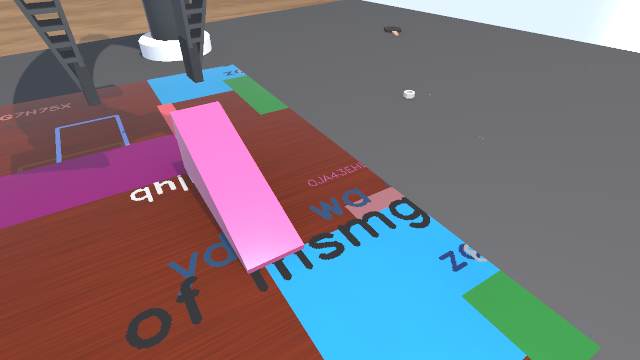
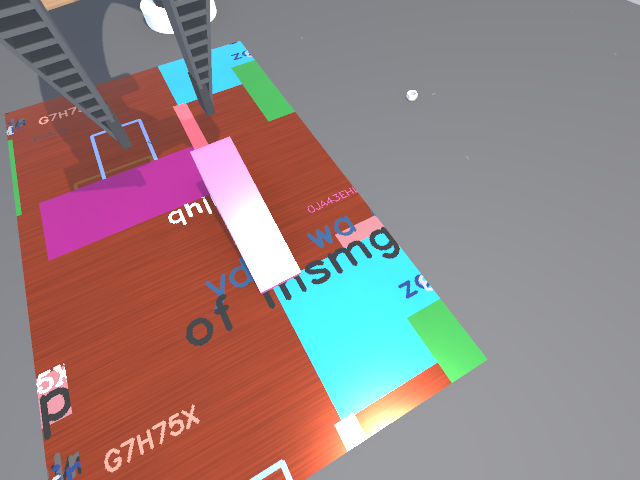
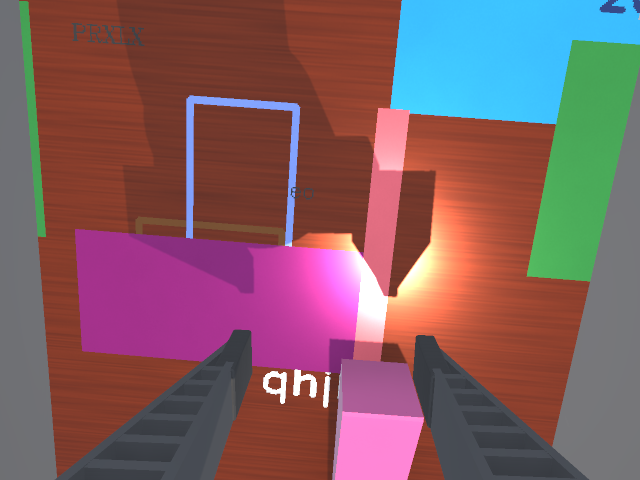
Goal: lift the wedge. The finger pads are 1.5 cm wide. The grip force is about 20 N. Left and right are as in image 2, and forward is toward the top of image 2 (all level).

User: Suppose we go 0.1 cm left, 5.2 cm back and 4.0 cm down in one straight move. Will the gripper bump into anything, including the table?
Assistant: Yes.
